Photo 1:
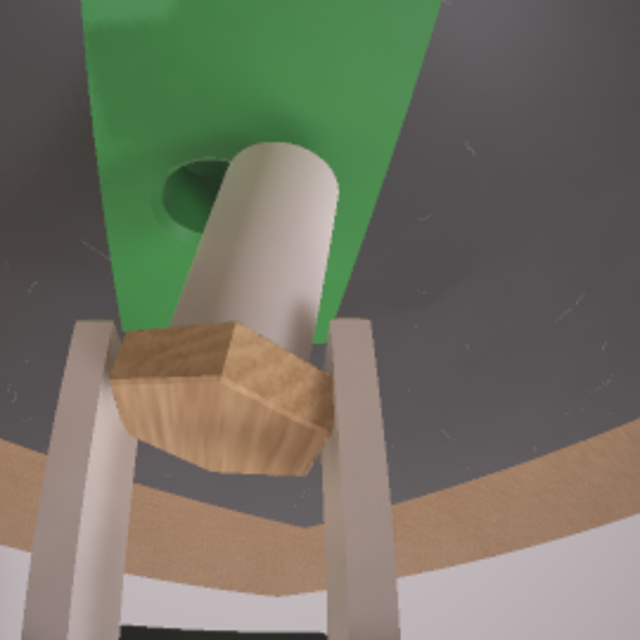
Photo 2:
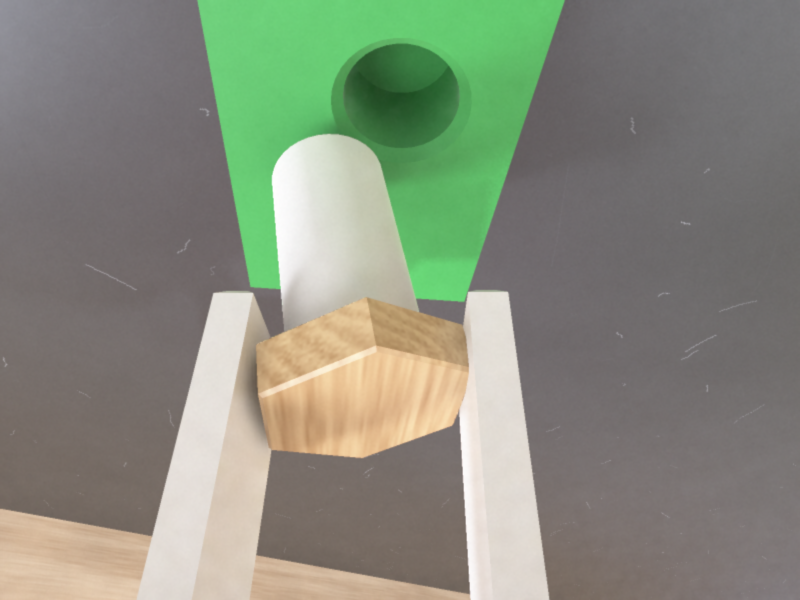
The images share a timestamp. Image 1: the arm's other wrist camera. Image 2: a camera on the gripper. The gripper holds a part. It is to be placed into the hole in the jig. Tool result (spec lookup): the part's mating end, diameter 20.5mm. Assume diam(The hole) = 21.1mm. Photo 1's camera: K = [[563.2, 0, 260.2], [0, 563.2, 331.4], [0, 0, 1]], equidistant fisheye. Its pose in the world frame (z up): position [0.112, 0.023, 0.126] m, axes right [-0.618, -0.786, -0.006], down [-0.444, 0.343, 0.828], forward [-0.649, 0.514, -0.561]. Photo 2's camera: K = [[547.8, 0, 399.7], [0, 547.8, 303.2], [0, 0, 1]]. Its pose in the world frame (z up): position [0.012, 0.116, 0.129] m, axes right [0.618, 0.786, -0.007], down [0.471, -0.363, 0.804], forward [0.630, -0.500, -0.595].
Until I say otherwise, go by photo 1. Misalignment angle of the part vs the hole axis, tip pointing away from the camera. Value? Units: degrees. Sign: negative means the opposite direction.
-1
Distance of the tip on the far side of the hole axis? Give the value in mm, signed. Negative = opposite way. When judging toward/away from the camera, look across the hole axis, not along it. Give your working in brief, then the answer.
Photo 1: tip at (283, 180), hole at (212, 206)
Photo 2: tip at (327, 173), hole at (401, 106)
Let g be the gap along the axis, d the offset away from photo 1's camera, and s the offset to the right in photo 1
s ≈ 13.5 mm
In photo 1 it looks -6.0 mm out along the axis: 0.69 g + 0.72 d - 0.06 s = -6.0
In photo 2 it looks 12.1 mm out along the axis: 0.56 g - 0.83 d - 0.03 s = 12.1
Solving: g = 4.8 mm, d = -11.8 mm
So: -11.8
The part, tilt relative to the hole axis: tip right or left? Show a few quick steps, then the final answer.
Tip at (283, 180)
50 mm back along its center line: (215, 432)
If it were straight, that would be at (290, 439)
The difference has a component of 75.1 px left
At about 7.7 px/mm, that's 75.1 / 7.7 = 9.8 mm
Its tail end leans asin(9.8 / 50) = 11° that way, so its tip points right
So: Right
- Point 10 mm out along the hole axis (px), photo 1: (208, 241)
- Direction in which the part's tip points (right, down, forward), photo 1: [0.20, -0.81, 0.54]
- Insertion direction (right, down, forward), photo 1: [0.01, -0.83, 0.56]
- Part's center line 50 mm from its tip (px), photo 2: (367, 410)
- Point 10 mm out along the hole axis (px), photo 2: (401, 141)
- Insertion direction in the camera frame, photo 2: [0.01, -0.80, 0.59]
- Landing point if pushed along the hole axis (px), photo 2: (329, 157)
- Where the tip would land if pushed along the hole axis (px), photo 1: (283, 163)
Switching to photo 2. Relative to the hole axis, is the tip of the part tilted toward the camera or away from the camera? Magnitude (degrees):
Away, 2 degrees
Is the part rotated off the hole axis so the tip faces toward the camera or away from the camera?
Away
